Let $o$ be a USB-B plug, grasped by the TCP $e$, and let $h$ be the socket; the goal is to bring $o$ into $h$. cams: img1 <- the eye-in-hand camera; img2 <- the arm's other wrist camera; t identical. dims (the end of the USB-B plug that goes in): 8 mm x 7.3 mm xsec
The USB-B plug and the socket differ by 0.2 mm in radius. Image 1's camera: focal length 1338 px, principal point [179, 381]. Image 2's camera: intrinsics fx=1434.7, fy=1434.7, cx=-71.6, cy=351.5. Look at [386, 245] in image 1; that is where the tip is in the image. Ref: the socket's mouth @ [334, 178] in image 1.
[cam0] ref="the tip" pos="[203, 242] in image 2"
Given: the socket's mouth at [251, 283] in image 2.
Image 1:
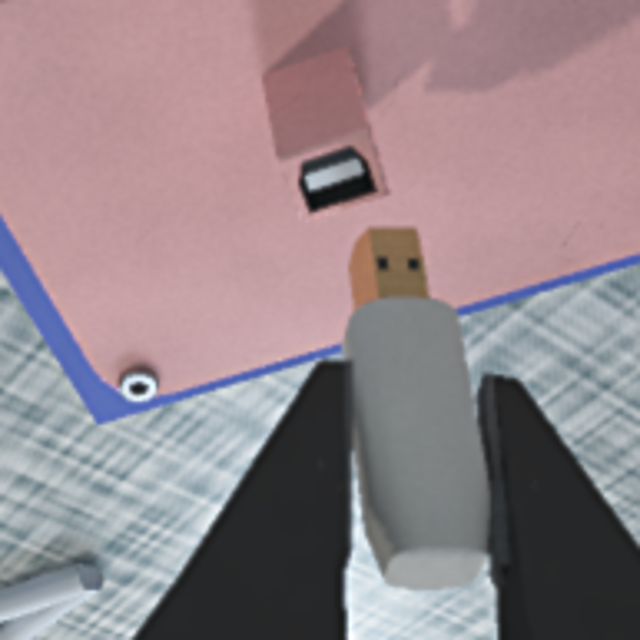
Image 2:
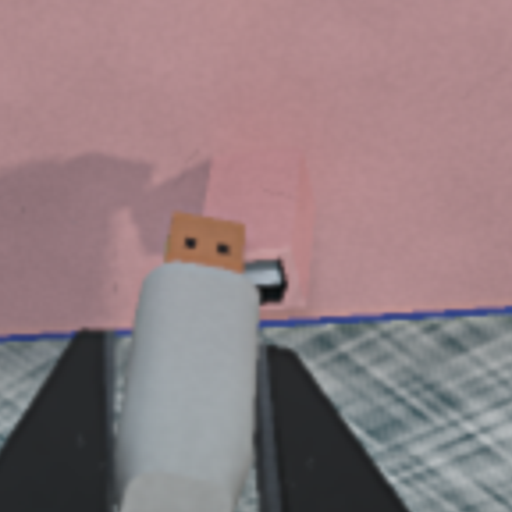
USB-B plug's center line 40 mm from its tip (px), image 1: [431, 552]
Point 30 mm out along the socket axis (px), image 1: [377, 362]
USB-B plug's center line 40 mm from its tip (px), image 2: [177, 498]
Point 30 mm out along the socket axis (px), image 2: [222, 495]
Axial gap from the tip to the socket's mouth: 3 mm
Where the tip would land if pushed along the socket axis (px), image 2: [205, 226]
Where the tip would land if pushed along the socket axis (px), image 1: [383, 232]

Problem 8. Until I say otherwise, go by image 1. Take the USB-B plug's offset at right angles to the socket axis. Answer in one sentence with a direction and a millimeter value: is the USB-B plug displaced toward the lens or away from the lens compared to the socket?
It is displaced 10 mm away from the lens.

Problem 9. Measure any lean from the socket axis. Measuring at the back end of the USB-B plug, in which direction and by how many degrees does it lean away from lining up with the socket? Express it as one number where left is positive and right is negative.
+5°

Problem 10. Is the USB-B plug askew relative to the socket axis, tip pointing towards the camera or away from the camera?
Towards

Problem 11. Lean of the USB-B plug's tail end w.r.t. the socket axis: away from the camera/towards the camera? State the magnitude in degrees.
Away, 10°

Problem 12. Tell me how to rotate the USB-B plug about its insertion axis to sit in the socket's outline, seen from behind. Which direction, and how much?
Counterclockwise, 23 degrees
